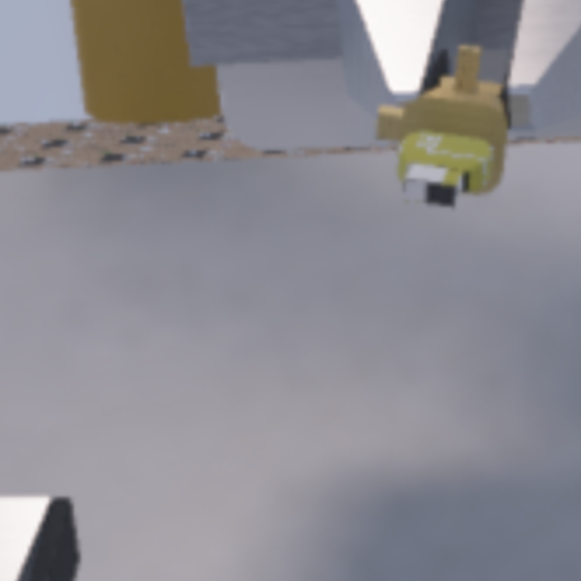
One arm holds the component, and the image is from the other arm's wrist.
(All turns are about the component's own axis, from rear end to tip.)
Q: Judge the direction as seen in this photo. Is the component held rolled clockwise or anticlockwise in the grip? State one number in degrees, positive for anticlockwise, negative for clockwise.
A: -11
